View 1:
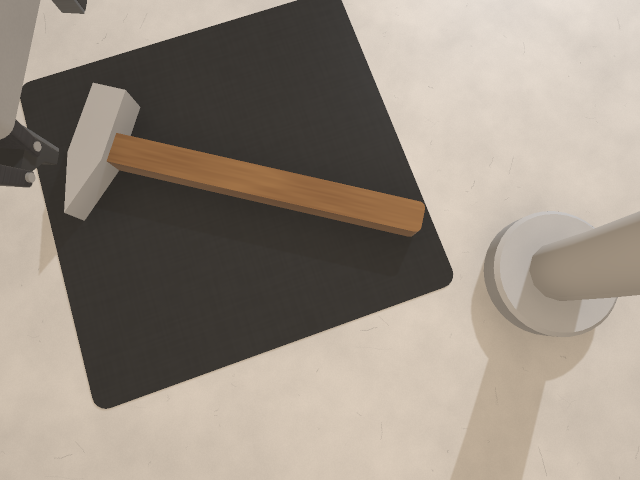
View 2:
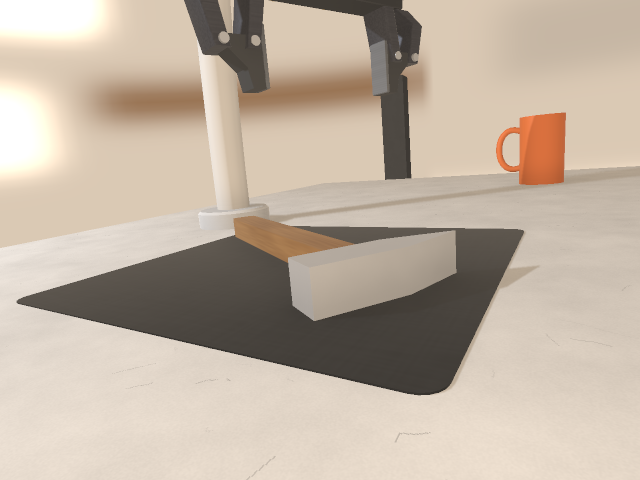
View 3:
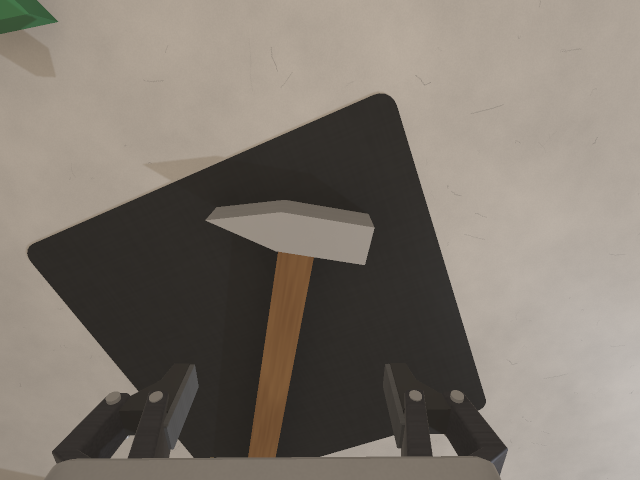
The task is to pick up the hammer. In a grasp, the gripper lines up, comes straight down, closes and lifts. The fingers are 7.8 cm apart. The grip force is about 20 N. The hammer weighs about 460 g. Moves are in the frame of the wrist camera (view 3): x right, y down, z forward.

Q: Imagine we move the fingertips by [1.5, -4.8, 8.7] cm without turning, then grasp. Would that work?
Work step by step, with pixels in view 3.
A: Open fingertips: [265, 251] and [381, 252]
Their height above the table: 0.9 cm
Way in: clear.
The fingers overlap it by 1.7 cm from their tips.
Width at the pads: 5.6 cm
Once gripped, the pads press on it about 10° from head-on.
Weight: about 460 g
Center of mass: [300, 253], 1.5 cm horizontally from the middle of where it's gripped
The pads can hold that.
Answer: Yes.

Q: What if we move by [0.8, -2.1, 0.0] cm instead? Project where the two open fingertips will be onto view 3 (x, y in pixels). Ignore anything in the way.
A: [216, 324] and [402, 324]

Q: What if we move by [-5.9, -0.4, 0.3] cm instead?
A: [60, 361] and [244, 361]
